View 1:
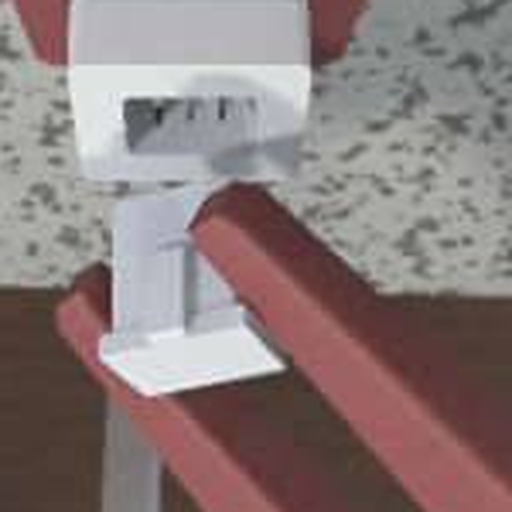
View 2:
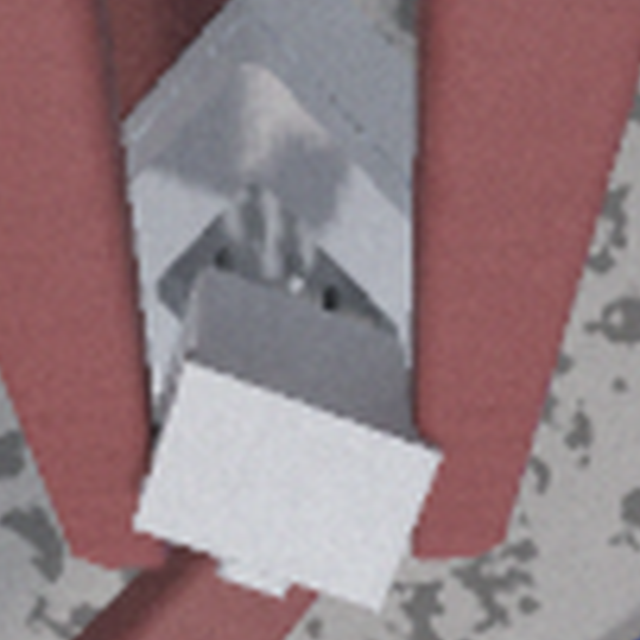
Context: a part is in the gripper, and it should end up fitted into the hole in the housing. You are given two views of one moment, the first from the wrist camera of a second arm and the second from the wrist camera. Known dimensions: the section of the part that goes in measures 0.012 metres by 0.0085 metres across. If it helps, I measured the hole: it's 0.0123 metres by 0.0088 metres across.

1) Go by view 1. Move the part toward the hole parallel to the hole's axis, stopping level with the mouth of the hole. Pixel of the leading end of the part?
(190, 126)
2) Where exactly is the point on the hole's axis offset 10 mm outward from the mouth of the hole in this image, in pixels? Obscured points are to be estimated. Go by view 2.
(281, 380)
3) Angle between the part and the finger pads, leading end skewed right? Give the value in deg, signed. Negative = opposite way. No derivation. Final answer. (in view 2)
0
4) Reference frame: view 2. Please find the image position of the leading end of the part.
(281, 373)
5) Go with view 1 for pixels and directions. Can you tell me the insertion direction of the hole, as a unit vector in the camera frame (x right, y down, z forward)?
[-0.02, -0.93, 0.37]
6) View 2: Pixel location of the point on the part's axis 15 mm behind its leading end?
(286, 488)
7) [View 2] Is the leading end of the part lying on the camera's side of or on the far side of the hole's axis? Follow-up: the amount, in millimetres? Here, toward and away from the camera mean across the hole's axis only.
0.0 mm
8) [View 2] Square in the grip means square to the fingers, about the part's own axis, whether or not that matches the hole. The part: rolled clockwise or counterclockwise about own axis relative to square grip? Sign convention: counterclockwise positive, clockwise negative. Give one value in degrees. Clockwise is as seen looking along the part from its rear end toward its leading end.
-22
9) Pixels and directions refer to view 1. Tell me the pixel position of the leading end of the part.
(191, 210)
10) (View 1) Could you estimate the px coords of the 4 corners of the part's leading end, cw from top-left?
(110, 202), (233, 169), (270, 217), (153, 247)
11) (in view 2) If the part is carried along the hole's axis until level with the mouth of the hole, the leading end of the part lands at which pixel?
(278, 313)
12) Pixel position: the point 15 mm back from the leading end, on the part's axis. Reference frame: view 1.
(192, 360)
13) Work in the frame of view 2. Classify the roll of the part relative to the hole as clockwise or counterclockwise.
counterclockwise
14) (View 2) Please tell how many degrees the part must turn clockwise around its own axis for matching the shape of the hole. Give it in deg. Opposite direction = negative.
25
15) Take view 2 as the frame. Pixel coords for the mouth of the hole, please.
(278, 312)
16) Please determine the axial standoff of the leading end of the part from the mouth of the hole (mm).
9.0 mm
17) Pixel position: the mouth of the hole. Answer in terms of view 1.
(190, 126)
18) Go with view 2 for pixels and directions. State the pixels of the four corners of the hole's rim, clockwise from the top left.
(254, 176), (406, 334), (301, 439), (148, 289)
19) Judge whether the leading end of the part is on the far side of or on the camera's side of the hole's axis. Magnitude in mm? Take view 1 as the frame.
0.0 mm
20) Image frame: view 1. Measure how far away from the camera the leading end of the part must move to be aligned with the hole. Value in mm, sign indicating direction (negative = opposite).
0.0
